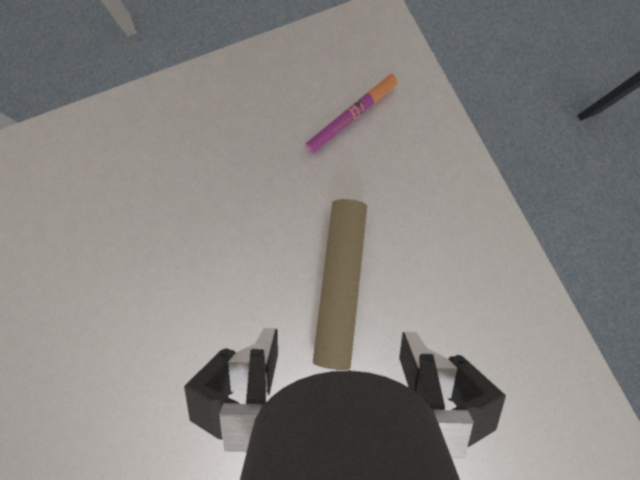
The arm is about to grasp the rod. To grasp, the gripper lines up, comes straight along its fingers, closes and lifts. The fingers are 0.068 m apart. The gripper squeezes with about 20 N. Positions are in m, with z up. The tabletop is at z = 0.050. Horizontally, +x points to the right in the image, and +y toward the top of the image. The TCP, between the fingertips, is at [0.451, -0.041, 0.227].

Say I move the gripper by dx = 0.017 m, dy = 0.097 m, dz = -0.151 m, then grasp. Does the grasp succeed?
Yes.

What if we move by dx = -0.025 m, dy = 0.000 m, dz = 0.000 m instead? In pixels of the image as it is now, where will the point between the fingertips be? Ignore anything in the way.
[293, 343]

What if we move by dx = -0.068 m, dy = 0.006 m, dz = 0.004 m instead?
[215, 333]

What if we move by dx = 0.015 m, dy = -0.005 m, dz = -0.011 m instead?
[364, 348]

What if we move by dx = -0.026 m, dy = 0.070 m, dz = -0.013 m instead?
[296, 226]
